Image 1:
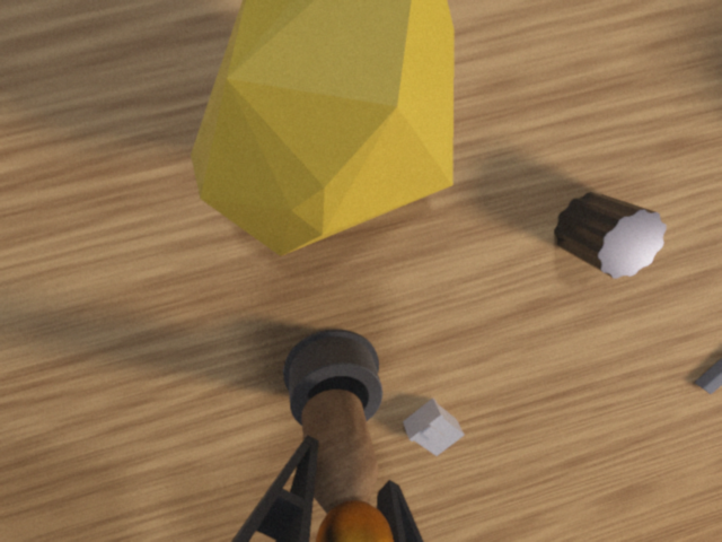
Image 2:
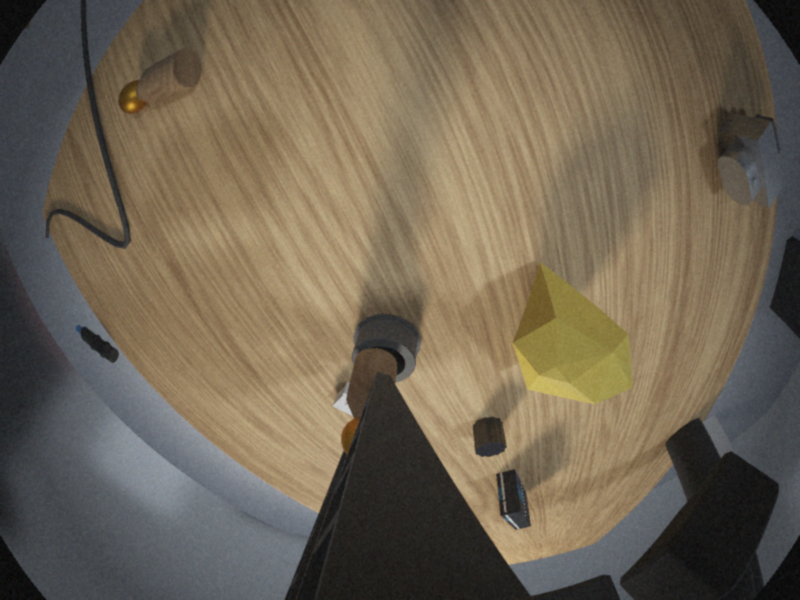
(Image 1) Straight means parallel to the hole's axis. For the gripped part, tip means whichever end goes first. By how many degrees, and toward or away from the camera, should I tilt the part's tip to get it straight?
2 degrees, toward the camera.
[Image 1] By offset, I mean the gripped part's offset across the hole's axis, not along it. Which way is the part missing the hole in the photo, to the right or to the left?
It's missing it to the left.
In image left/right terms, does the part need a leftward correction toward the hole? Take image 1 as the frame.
No
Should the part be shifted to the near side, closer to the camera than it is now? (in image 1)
Yes
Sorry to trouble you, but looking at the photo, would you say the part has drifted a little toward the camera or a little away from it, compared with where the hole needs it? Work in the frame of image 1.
away
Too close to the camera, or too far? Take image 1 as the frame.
Too far.
